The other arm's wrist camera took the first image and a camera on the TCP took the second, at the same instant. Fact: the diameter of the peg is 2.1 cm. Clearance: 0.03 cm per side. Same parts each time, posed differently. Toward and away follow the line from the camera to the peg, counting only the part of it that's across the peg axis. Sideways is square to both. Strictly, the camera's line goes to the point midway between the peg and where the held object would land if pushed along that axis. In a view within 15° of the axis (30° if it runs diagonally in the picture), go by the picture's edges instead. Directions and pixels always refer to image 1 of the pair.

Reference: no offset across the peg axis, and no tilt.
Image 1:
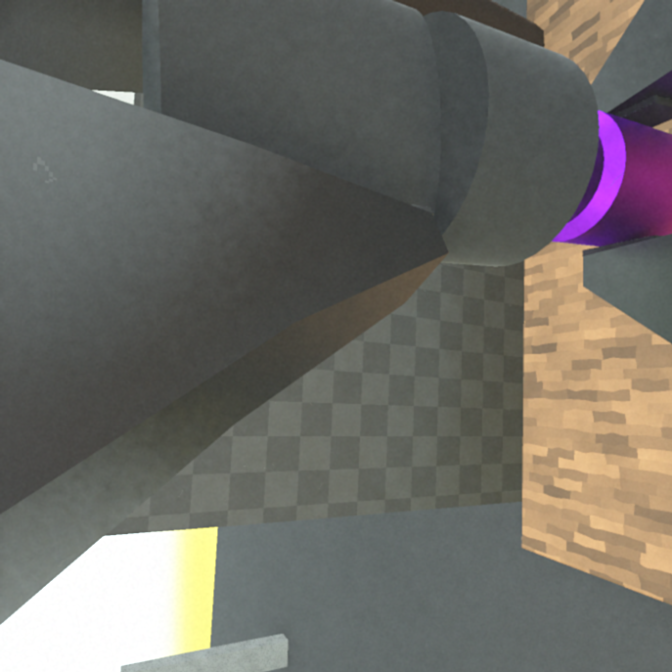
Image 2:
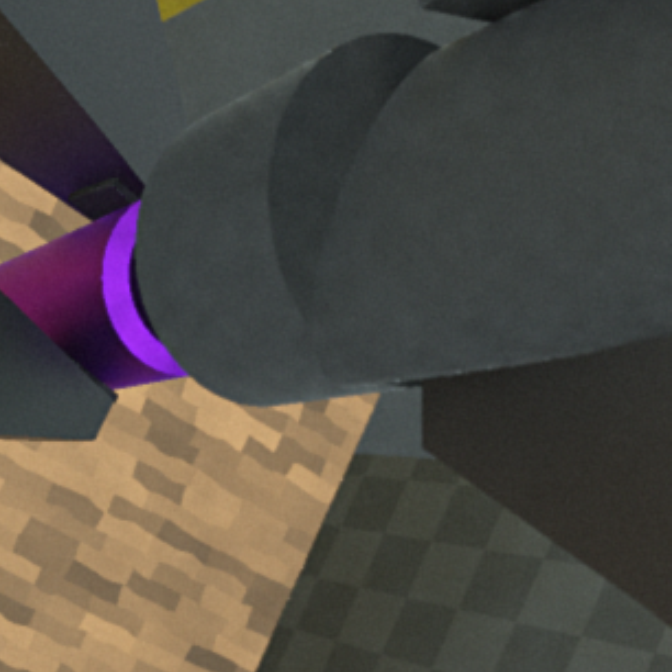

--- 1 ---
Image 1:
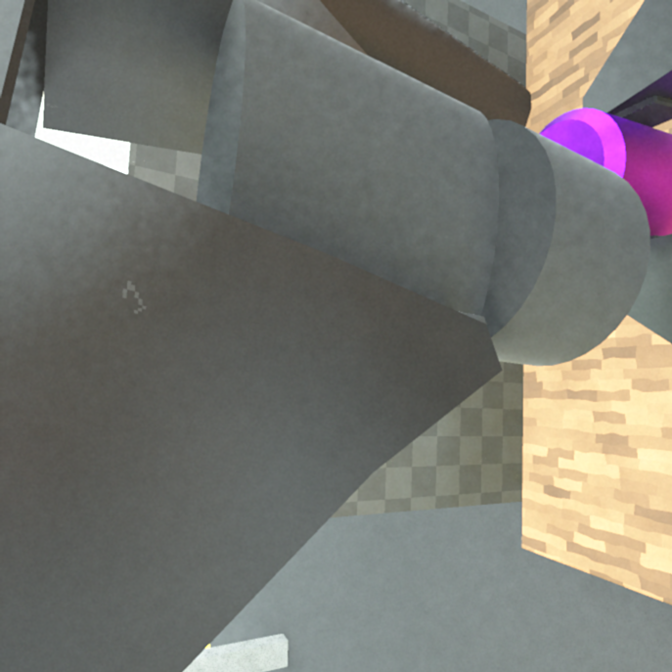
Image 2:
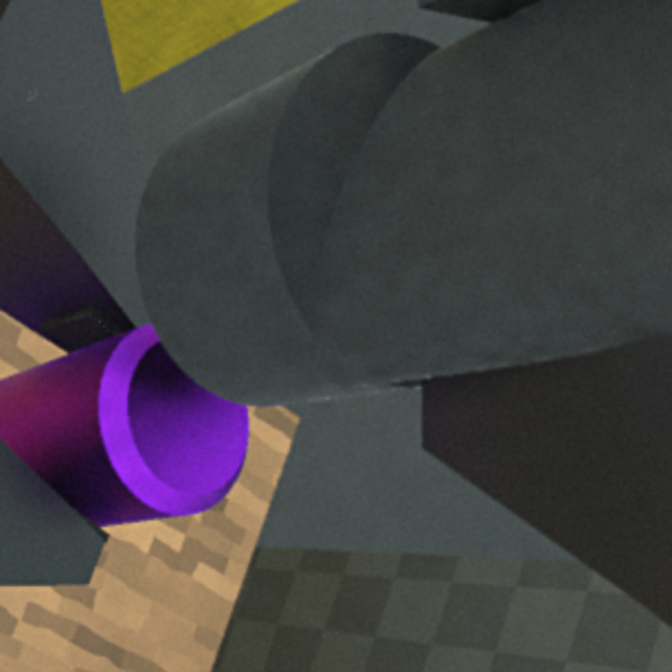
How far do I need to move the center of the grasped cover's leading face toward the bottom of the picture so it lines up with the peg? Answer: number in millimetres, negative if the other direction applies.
-14
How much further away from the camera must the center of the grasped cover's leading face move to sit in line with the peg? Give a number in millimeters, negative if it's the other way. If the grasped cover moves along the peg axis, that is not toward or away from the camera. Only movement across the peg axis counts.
8
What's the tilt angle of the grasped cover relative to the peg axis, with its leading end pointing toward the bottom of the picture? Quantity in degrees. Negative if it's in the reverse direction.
8
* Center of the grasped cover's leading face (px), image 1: x=547, y=267
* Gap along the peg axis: 6 mm
